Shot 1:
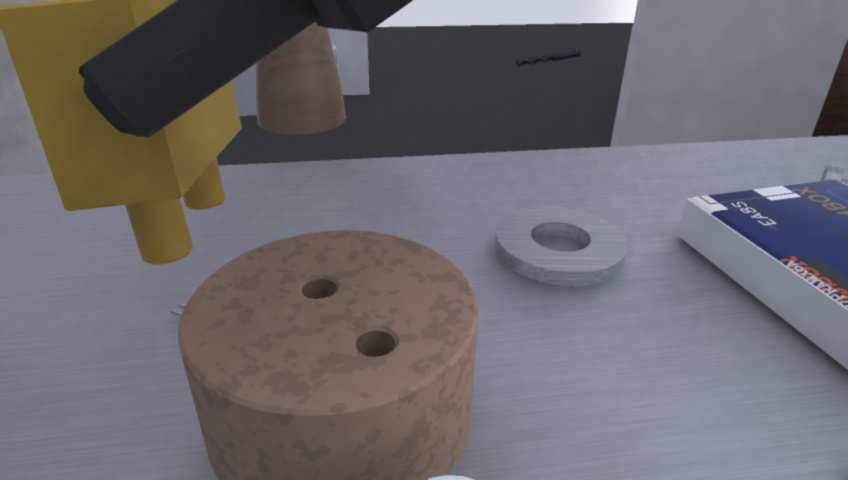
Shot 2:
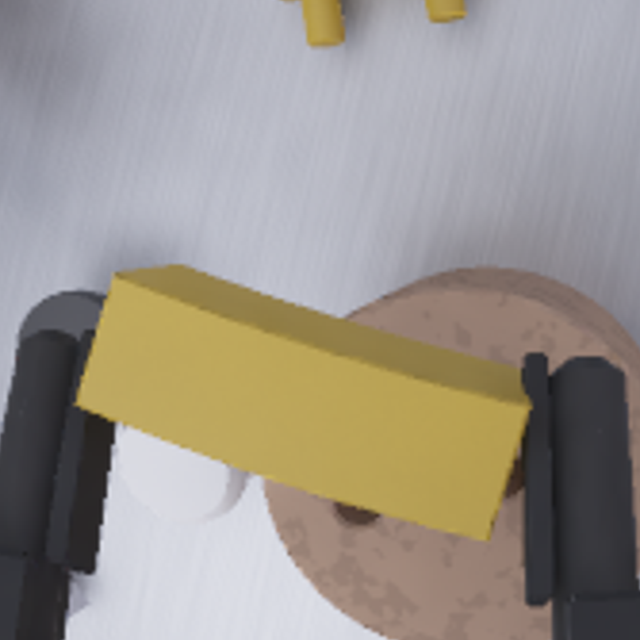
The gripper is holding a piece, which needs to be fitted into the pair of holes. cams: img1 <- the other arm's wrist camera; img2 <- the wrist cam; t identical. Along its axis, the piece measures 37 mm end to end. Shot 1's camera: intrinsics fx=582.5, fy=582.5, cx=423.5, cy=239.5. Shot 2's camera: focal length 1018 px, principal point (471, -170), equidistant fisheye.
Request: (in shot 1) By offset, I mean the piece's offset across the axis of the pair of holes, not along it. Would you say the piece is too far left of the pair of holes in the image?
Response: Yes

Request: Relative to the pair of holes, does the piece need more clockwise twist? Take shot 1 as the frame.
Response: No.

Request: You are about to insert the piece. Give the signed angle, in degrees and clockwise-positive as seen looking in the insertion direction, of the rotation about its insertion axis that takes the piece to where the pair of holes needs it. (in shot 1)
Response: -31°

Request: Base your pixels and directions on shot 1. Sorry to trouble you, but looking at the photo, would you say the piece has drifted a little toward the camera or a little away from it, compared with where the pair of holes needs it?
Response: toward

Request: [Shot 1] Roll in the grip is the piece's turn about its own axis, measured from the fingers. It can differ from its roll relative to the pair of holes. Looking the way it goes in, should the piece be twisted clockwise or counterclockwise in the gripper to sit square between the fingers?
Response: It should be twisted counterclockwise in the gripper.

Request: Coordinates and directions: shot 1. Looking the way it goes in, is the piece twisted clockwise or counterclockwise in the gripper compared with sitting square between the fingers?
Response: It's twisted clockwise in the gripper.

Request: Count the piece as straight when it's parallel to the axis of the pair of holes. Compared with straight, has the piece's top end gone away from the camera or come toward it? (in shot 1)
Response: Away

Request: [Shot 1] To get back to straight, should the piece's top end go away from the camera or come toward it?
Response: Toward

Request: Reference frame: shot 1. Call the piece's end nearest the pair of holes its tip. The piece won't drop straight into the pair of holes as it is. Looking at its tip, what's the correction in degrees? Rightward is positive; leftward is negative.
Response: -3°

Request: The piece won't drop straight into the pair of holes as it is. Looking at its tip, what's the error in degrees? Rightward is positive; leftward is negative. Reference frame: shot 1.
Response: +3°

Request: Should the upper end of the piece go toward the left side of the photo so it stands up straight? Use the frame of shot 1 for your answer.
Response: No
